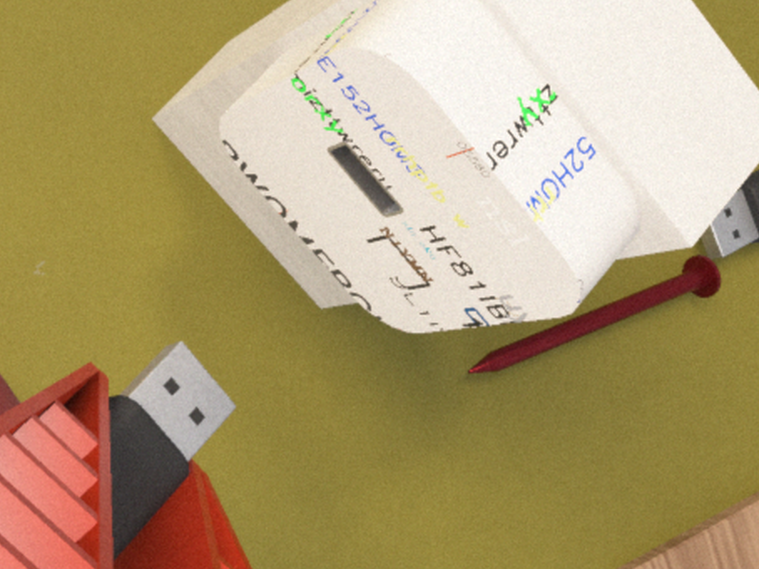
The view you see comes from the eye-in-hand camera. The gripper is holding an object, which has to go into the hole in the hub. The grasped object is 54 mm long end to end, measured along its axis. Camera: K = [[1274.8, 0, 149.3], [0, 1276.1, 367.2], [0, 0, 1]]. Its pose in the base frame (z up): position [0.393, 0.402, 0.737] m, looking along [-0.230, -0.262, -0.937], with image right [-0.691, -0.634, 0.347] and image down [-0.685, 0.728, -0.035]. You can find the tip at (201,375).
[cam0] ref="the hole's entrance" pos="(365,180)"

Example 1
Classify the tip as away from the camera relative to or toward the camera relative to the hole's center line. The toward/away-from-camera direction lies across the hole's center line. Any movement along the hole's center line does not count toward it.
away

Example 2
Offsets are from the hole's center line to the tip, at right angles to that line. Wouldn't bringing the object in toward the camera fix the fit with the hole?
Yes

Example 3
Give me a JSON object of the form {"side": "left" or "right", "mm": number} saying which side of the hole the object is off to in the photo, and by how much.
{"side": "right", "mm": 1.5}

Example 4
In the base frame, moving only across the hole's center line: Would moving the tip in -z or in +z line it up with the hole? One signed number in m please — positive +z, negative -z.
0.0022

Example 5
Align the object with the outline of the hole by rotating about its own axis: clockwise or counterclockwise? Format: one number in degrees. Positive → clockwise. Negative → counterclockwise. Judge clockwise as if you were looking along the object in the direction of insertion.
0.0

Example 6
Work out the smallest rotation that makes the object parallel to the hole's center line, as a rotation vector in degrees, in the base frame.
[-11, 0, 3]

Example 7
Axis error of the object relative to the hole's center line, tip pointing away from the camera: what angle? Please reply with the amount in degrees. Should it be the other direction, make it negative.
11.1

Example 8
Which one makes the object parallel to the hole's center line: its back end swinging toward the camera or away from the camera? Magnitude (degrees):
away, 11.1 degrees

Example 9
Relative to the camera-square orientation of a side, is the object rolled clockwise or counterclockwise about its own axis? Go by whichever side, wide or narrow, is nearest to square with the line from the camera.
clockwise

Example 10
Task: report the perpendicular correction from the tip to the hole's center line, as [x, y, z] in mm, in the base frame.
[2.2, -0.1, 2.2]
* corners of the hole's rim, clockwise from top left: (329,150), (346,144), (401,209), (384,214)
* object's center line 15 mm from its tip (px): (132,451)
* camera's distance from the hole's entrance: 18.4 cm
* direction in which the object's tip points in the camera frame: [0.62, -0.65, 0.45]
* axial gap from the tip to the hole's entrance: 0.0367 m
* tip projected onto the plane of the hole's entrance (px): (367,194)
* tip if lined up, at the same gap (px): (197,363)
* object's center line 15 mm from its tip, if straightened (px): (128,456)
